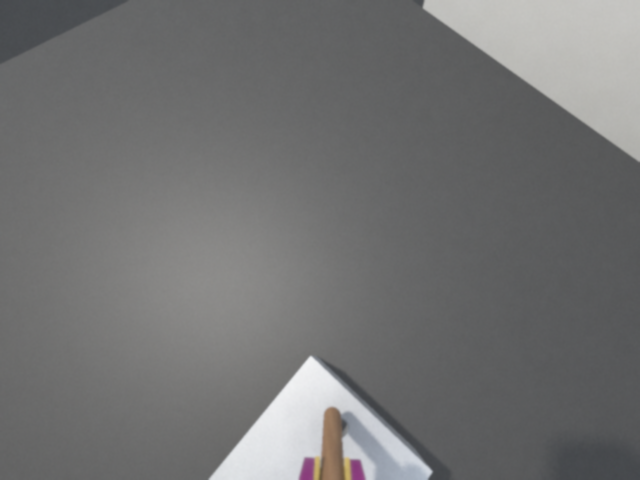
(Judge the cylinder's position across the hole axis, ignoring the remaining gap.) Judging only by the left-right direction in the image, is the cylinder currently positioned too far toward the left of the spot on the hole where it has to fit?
Yes
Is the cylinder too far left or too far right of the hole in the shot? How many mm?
Left, 2.6 mm
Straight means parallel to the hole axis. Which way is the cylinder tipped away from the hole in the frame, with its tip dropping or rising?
rising
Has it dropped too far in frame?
No
